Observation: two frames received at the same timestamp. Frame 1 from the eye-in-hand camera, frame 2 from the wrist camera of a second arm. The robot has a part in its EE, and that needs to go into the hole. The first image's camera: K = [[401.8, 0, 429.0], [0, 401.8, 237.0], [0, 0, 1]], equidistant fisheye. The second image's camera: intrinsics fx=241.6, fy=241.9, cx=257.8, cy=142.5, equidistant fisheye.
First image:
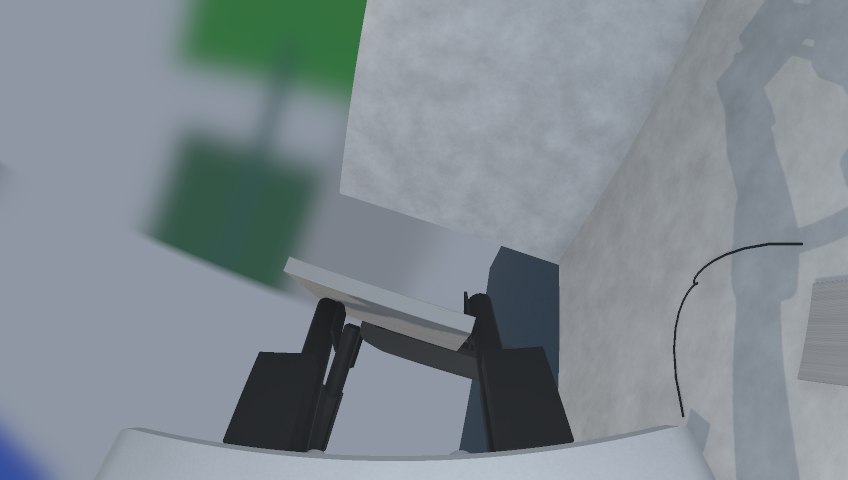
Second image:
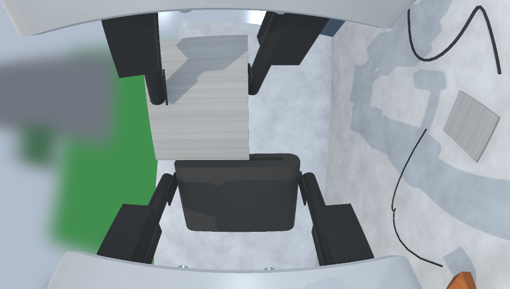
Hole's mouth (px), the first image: [438, 340]
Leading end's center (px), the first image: [396, 326]
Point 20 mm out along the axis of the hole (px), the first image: [439, 336]
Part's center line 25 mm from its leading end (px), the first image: [392, 319]
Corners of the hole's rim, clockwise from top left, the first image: [378, 315], [502, 353], [499, 364], [374, 326]
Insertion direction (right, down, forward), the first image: [0.01, 0.35, 0.94]
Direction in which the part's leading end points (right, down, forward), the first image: [0.01, 0.35, 0.94]
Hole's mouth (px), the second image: [234, 158]
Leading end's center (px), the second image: [201, 158]
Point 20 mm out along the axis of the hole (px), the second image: [232, 132]
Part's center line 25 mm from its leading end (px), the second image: [198, 125]
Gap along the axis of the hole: 0.1 mm
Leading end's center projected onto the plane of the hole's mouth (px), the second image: [201, 158]
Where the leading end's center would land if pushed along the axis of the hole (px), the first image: [396, 326]
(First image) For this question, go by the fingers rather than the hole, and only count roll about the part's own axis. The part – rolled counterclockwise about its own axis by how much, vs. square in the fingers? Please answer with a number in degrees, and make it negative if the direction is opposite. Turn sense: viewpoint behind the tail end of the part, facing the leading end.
-20
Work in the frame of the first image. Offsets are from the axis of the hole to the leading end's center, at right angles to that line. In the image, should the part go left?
No
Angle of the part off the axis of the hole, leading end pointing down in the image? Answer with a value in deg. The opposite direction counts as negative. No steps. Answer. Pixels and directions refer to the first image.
0
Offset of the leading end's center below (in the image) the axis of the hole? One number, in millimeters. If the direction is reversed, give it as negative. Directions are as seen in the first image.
-7.4
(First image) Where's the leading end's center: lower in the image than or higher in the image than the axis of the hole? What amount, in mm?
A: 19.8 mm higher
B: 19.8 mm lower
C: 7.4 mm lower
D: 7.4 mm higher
D
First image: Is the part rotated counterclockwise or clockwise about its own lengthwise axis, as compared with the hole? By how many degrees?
0 degrees
